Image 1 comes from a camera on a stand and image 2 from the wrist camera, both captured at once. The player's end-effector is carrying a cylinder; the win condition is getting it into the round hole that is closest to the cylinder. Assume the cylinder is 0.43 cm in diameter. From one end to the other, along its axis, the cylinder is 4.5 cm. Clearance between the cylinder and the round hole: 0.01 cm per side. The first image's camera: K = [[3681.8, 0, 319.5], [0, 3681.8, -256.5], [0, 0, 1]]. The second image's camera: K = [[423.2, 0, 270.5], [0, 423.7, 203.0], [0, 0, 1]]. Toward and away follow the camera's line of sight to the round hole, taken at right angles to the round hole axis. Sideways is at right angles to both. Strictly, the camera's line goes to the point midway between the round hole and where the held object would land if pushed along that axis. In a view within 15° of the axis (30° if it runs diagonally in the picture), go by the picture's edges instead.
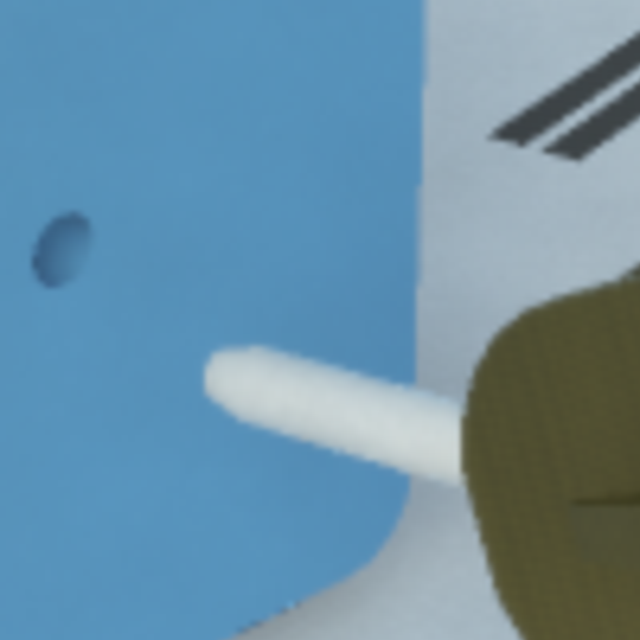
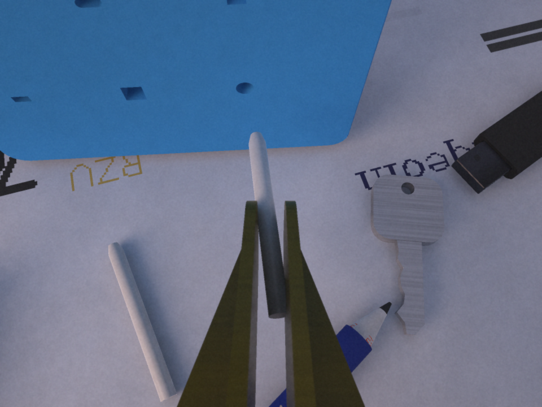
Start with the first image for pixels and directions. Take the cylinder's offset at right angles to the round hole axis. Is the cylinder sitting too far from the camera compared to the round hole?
Yes
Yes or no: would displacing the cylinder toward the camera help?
Yes
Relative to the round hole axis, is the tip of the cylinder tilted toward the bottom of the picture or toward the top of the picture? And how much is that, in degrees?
down, 7.9 deg
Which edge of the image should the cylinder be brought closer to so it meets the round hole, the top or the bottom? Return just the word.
top
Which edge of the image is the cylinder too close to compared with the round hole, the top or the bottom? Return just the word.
bottom
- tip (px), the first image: (221, 374)
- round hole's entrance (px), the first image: (63, 250)
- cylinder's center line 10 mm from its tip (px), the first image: (355, 413)
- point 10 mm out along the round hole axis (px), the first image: (181, 309)
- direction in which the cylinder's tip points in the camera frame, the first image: [-0.75, -0.10, 0.66]
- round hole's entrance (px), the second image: (245, 88)
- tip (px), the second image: (256, 135)
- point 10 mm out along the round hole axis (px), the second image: (246, 122)
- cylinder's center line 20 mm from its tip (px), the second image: (265, 205)
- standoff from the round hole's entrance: 11.1 mm
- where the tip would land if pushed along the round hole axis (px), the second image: (254, 98)
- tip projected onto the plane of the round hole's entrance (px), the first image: (91, 308)
